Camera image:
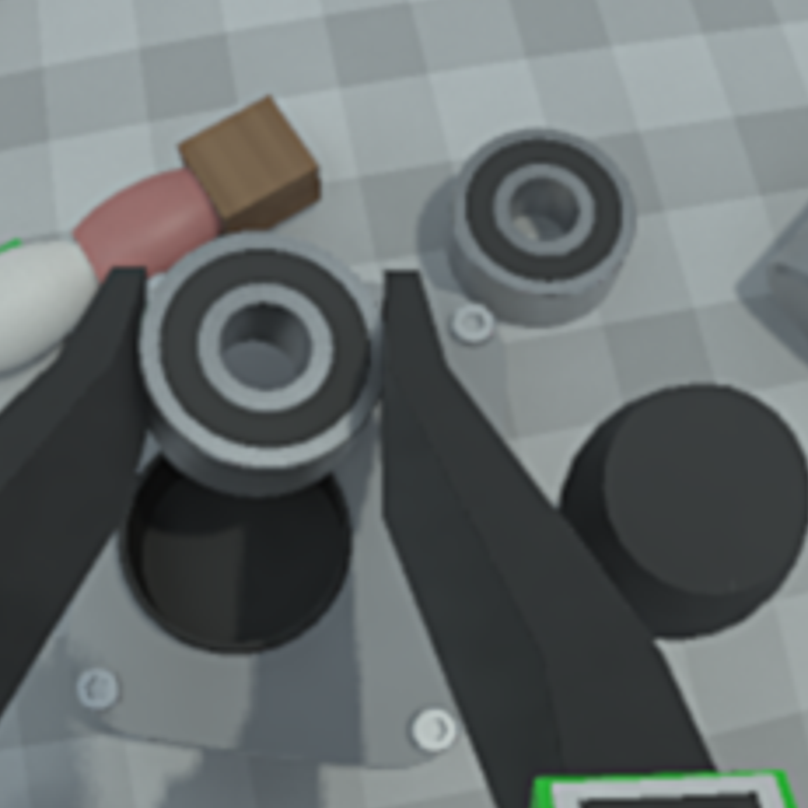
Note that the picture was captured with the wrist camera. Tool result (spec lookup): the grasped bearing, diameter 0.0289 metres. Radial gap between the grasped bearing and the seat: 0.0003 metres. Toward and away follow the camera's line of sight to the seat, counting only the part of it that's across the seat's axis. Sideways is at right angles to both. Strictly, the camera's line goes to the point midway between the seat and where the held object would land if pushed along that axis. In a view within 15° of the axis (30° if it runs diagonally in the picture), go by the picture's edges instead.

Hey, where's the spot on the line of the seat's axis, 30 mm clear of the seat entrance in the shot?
(205, 479)
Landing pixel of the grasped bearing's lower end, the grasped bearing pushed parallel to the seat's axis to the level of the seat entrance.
(265, 422)
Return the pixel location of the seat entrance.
(233, 534)
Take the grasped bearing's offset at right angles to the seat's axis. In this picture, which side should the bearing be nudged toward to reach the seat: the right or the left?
It should be nudged toward the left.
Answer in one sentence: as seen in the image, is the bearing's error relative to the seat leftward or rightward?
Its error is rightward.
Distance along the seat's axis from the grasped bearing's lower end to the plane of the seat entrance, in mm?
Unclear when looking along the axis: roughly 3 to 21 mm. A look from the side would settle it.
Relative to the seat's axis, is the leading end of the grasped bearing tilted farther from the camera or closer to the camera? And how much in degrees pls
Farther, 4 degrees
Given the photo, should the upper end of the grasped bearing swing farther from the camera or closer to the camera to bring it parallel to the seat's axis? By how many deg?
Farther, 4 degrees
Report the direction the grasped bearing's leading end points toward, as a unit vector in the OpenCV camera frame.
[-0.17, 0.34, 0.93]
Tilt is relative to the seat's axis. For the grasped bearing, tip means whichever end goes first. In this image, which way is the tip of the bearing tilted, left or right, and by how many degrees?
Left, 10 degrees
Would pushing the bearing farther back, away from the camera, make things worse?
Yes
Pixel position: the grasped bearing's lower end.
(254, 383)
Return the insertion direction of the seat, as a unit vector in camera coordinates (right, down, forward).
[0.01, 0.35, 0.94]
